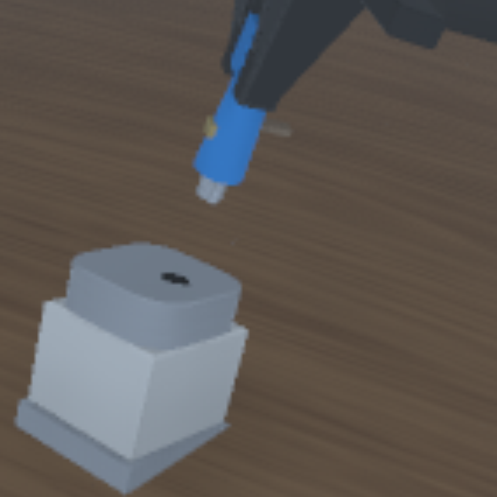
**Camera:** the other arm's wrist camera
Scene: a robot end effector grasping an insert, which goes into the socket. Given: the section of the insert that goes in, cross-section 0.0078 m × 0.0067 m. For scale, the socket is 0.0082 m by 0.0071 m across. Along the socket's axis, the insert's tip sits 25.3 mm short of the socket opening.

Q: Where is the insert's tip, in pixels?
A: [208, 195]
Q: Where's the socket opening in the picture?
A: [175, 278]
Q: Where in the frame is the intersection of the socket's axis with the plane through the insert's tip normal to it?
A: [196, 188]
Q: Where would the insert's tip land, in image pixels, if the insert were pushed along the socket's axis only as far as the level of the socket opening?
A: [186, 286]
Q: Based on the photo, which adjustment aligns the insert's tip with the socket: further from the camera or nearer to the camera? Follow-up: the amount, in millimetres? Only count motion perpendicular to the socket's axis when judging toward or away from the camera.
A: Unclear from this view: somewhere between 5 mm nearer and 8 mm further. A closer look or another angle would help.
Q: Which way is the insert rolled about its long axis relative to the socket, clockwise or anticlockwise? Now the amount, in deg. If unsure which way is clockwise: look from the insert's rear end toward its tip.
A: Hard to tell from this view: probably between 59° clockwise and 6° clockwise. I'd look again from closer, or from another side.
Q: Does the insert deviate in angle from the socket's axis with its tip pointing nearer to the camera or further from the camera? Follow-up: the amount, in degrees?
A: Hard to tell from this view: somewhere between 3° further and 31° further. A closer look or another angle would help.
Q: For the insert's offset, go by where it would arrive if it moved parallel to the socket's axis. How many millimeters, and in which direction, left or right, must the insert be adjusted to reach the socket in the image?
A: 3 mm, left
